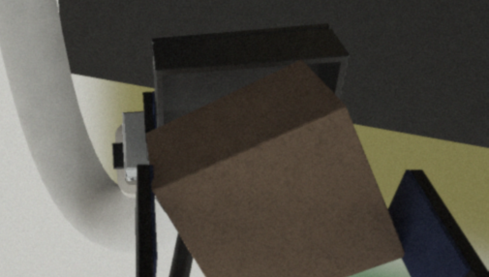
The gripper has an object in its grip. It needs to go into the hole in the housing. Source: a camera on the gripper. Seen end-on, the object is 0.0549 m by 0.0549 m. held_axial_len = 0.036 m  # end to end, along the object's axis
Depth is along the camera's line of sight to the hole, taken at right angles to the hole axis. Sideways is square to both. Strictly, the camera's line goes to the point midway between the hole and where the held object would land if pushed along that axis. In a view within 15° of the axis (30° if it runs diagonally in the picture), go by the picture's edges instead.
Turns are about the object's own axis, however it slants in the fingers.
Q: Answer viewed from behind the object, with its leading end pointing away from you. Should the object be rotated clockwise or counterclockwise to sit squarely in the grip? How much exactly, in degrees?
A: Clockwise, 29°
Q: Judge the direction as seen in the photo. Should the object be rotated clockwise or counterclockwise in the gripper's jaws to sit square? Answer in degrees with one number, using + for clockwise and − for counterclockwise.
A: 29
